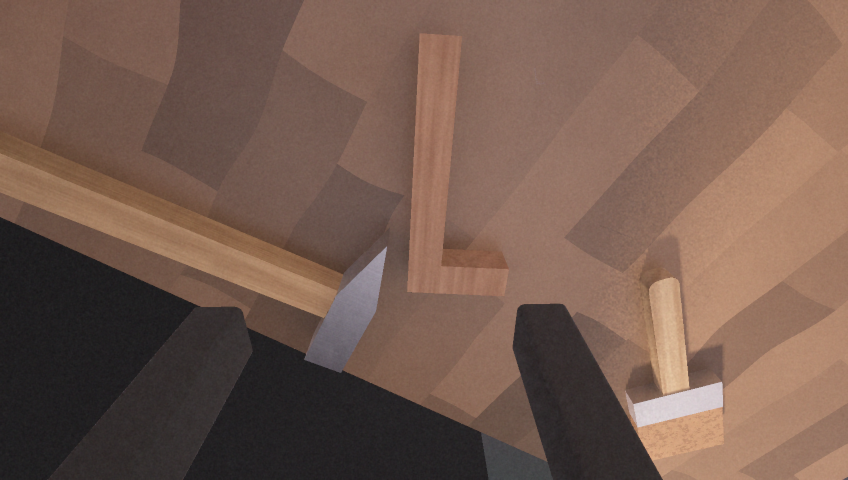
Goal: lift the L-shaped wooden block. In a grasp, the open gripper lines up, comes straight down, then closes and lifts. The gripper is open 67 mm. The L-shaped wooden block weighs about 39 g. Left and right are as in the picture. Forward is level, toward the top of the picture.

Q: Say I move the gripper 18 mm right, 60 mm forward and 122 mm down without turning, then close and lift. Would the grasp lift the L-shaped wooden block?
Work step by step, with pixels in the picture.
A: Open fingertips: (365, 56) and (508, 56)
Their height above the table: 8 mm
Way in: clear.
The fingers overlap it by 13 mm from their tips.
Width at the pads: 18 mm
Once gripped, the pads press on it head-on.
Weight: about 39 g
Center of mass: (440, 200), 71 mm horizontally from the middle of where it's gripped
The pads can hold that.
Answer: Yes.

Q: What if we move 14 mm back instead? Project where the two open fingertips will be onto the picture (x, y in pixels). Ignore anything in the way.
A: (260, 371) and (508, 368)

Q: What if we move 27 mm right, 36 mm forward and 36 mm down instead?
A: (365, 151) and (592, 150)
